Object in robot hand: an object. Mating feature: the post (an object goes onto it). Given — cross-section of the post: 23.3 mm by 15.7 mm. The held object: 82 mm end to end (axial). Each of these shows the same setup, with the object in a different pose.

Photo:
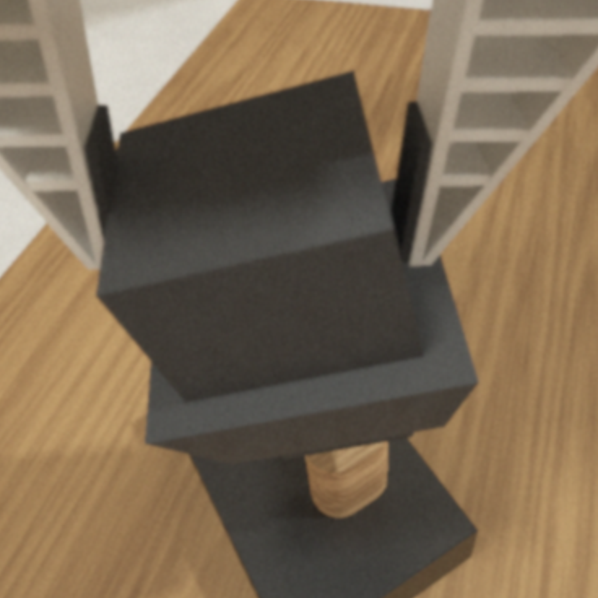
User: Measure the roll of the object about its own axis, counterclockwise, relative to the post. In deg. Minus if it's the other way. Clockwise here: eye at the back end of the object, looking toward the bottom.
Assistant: -26
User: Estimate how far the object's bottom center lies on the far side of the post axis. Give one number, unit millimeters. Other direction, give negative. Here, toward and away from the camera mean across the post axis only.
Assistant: -2
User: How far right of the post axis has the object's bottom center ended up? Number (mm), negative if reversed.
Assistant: -1
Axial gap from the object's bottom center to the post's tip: 22 mm

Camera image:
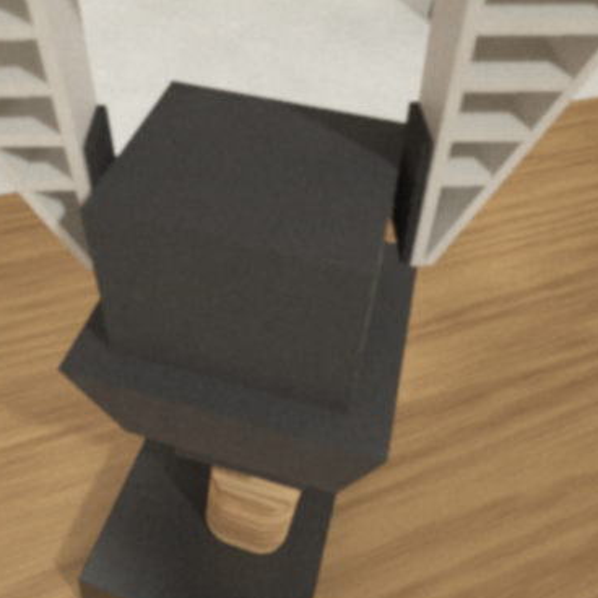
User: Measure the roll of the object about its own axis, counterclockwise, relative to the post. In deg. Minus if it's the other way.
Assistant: 1
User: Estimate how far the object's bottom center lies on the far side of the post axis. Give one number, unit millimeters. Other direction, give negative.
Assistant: 1
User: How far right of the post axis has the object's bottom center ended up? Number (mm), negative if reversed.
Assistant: -3
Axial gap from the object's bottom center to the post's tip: 19 mm

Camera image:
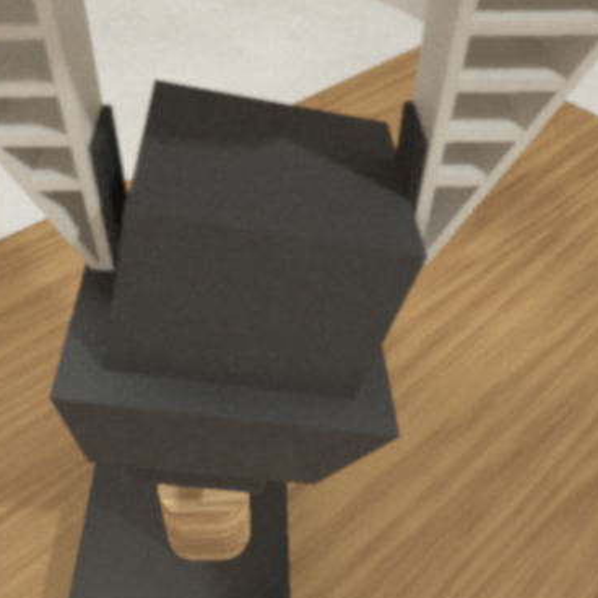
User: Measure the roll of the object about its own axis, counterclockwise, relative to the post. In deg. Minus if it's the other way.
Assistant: 0
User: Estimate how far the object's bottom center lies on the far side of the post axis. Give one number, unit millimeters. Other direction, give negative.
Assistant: -3
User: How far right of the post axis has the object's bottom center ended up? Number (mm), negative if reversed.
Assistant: 0
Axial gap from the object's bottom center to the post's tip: 27 mm

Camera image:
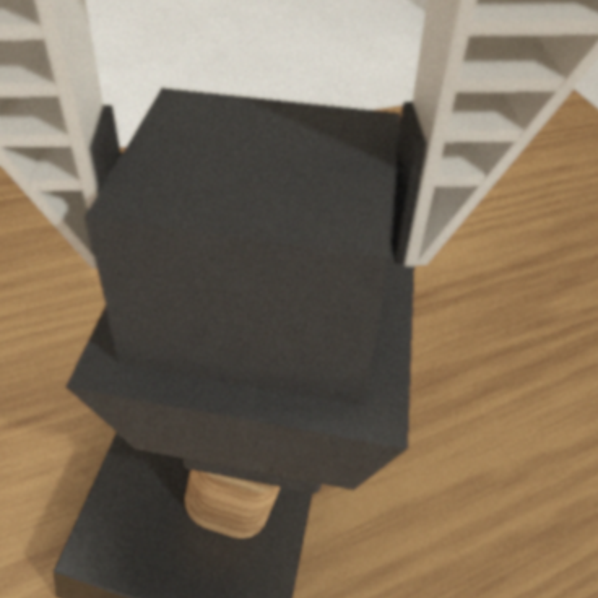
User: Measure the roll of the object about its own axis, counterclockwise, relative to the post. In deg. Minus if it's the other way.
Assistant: 3
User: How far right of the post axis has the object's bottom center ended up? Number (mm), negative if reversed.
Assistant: 3
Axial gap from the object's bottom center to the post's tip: 13 mm

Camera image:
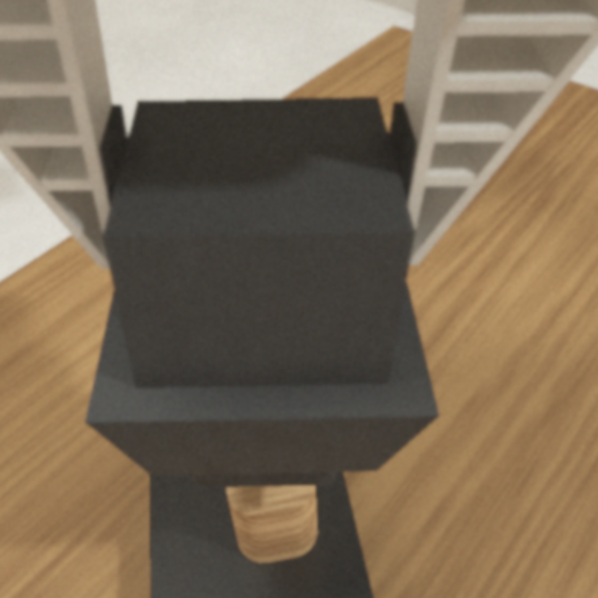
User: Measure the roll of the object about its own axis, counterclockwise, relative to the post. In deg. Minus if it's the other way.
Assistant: -7
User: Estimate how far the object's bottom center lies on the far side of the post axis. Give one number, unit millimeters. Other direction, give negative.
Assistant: -2
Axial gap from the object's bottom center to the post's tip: 26 mm

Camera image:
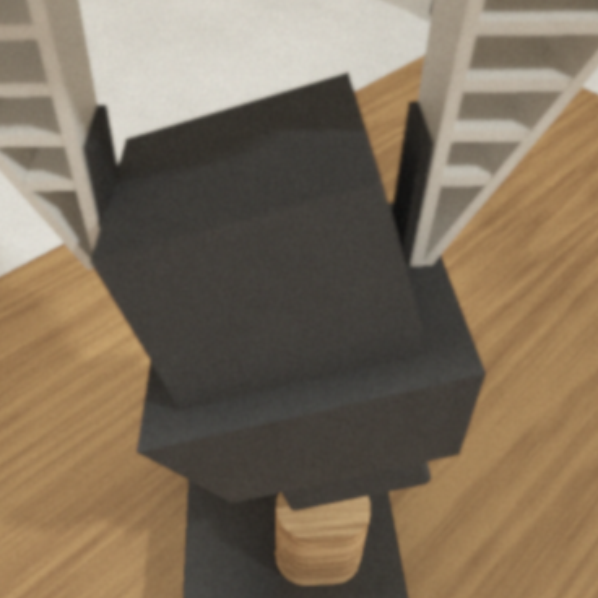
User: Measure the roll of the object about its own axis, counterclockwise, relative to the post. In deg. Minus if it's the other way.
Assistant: 0
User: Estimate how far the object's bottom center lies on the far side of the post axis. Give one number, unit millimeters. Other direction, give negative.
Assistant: 2
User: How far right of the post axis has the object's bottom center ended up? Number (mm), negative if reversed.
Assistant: 5
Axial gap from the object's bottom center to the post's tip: 26 mm

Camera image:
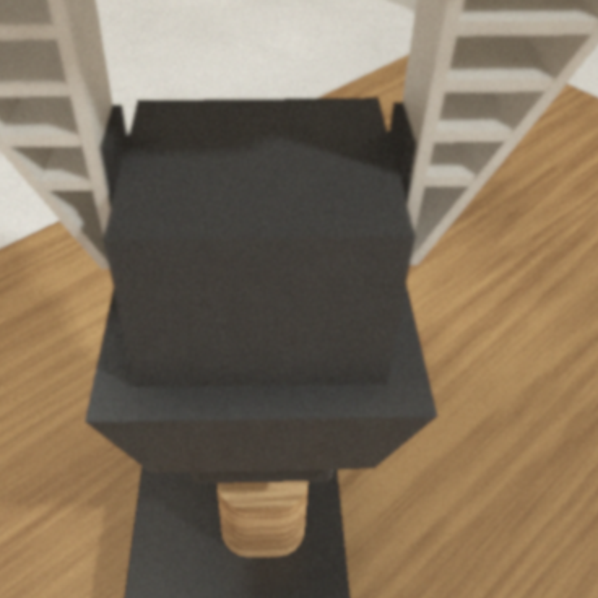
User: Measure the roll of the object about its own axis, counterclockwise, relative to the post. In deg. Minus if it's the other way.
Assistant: 0
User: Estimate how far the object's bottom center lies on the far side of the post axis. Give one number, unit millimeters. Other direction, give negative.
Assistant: 0
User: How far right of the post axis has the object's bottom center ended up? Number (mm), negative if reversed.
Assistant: 0
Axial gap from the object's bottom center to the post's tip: 21 mm

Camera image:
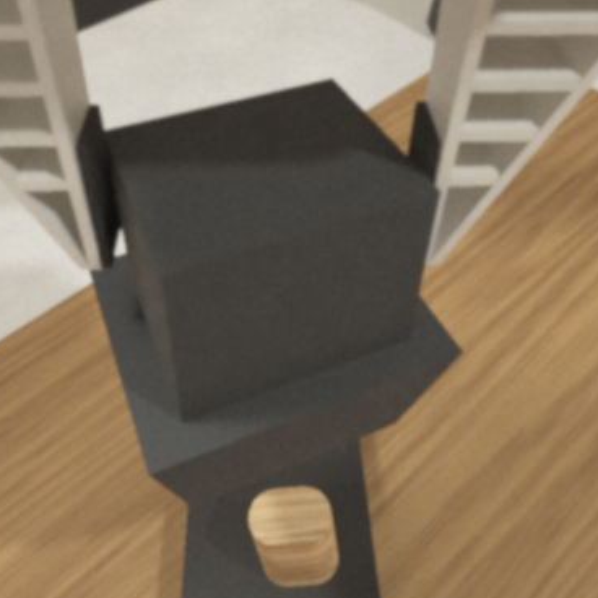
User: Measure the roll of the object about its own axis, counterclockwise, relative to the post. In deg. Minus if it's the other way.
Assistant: 22
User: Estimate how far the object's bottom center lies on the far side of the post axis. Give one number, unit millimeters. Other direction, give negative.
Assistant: -2
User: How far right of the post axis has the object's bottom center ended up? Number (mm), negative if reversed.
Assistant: -1
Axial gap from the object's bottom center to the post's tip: 47 mm
